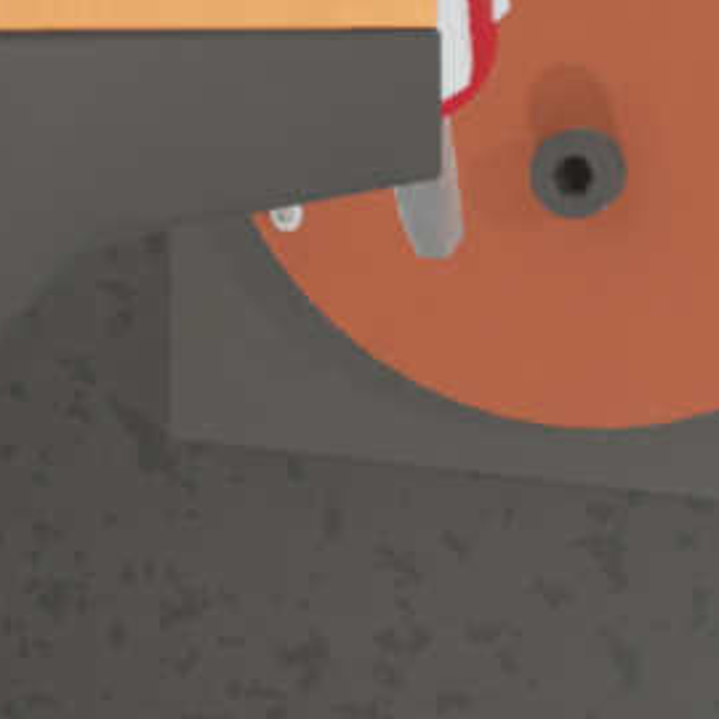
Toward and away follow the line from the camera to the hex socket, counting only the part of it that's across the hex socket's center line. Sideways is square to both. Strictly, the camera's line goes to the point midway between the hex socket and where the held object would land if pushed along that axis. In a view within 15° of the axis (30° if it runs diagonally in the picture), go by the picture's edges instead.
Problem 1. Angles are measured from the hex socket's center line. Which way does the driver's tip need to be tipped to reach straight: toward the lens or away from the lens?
Toward the lens, by 23.9°.

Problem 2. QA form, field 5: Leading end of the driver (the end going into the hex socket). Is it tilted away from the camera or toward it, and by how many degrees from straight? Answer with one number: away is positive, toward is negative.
23.9°

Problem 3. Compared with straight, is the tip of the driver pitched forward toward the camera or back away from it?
The tip is pitched back away from the camera.

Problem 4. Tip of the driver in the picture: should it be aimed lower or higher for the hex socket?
higher

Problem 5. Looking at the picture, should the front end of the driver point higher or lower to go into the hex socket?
higher

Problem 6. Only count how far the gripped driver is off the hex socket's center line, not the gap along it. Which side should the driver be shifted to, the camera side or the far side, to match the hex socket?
The far side, 1.3 mm.

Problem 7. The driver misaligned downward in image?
Yes

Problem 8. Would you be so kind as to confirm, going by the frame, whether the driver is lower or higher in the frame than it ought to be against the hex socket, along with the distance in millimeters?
Lower, 0.7 mm
